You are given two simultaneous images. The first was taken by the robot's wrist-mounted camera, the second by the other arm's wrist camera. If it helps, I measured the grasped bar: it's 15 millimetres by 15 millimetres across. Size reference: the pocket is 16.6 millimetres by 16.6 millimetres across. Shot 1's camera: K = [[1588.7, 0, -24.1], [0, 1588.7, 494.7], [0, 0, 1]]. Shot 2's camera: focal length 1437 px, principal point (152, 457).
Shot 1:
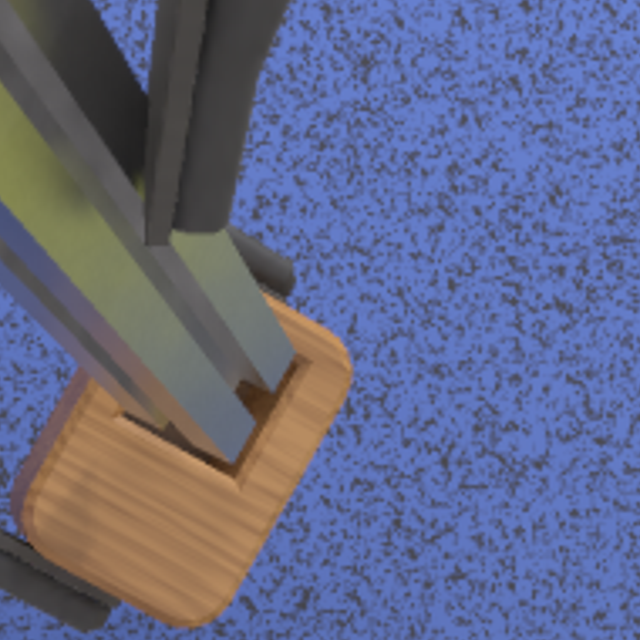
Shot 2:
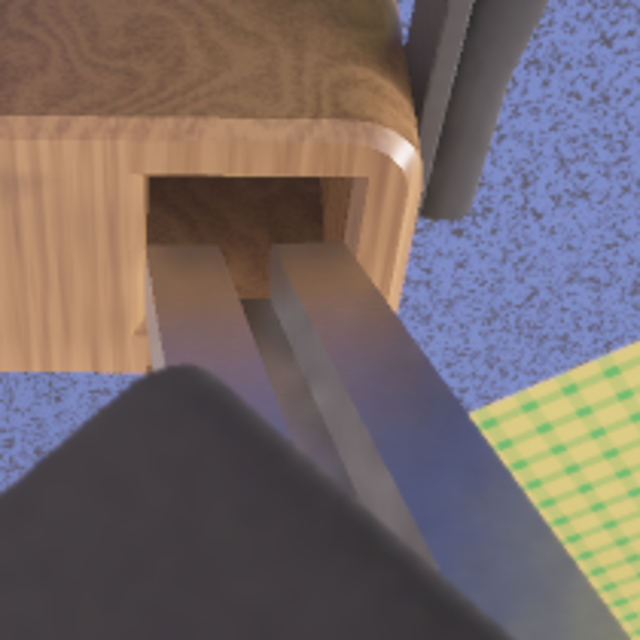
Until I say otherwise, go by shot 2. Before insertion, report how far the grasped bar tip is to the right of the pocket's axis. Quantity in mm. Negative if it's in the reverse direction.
-0.2

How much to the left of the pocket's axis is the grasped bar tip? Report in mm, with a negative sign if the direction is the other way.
0.2

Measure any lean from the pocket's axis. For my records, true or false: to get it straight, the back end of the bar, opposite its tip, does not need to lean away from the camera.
False

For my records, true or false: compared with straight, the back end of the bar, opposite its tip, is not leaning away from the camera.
True

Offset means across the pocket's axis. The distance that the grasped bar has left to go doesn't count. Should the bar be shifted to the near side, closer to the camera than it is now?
No

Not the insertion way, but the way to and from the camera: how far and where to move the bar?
3.0 mm farther from the camera

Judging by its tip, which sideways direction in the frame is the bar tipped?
Left

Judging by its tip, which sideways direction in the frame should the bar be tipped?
Right
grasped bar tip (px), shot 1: (209, 381)
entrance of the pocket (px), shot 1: (212, 390)
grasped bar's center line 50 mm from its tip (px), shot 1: (79, 215)
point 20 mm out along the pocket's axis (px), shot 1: (248, 392)
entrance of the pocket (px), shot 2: (243, 261)
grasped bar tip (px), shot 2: (243, 340)
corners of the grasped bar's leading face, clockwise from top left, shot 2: (144, 246), (344, 242), (336, 428), (146, 433)
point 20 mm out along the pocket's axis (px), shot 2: (248, 450)
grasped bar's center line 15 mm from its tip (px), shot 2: (266, 406)
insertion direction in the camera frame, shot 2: [0.02, -0.79, 0.61]
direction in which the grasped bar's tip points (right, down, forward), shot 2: [-0.04, -0.37, 0.93]
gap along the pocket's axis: 11.6 mm
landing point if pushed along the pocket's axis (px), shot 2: (240, 235)
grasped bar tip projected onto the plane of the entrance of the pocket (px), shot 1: (190, 381)

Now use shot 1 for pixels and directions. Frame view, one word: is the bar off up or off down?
up
